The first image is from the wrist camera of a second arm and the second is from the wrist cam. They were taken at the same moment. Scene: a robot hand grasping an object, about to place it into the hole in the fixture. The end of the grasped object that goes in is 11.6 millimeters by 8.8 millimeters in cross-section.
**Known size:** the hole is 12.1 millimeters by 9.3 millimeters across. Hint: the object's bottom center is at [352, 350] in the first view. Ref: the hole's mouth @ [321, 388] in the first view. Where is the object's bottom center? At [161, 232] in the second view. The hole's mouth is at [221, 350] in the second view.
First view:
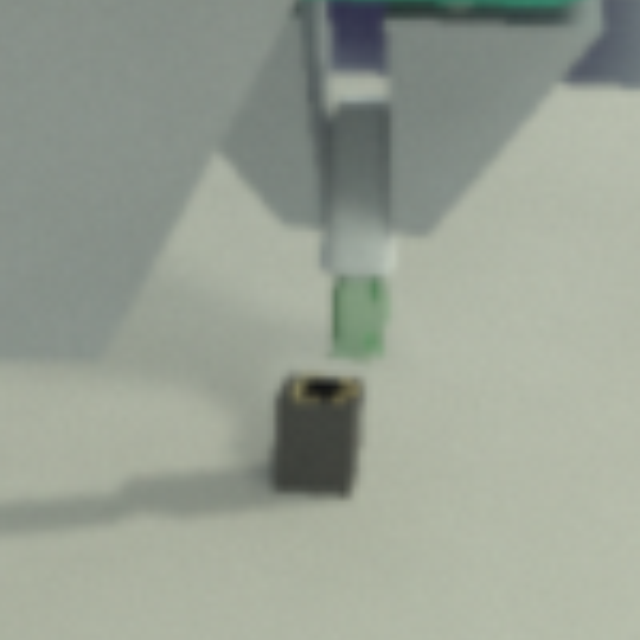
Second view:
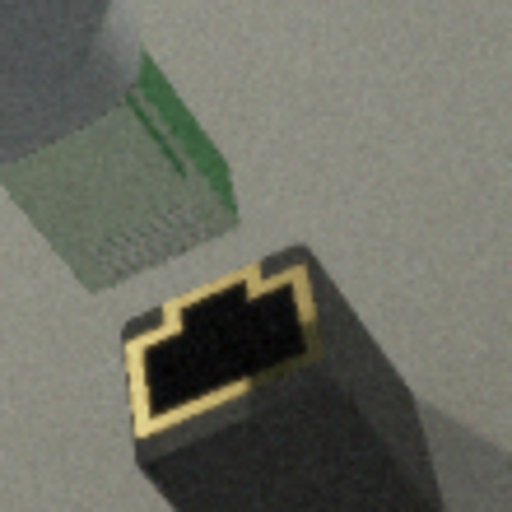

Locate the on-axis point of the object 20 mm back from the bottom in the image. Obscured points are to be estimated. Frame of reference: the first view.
[358, 241]
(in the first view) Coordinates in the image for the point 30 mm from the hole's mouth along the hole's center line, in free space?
[329, 225]
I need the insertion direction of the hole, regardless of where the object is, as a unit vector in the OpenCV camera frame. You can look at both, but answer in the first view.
[0.01, 0.98, 0.22]
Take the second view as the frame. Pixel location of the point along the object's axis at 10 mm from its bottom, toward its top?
[89, 137]
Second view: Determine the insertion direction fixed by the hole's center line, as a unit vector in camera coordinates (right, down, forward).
[0.55, 0.67, 0.50]
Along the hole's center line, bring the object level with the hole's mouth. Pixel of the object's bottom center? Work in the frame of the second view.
[212, 298]
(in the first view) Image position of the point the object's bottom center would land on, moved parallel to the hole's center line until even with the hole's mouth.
[350, 390]
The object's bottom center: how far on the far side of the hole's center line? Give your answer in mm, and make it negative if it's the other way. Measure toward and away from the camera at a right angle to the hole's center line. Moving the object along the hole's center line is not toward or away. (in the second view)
5.0
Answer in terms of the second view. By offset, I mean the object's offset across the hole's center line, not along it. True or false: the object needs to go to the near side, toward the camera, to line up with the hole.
True
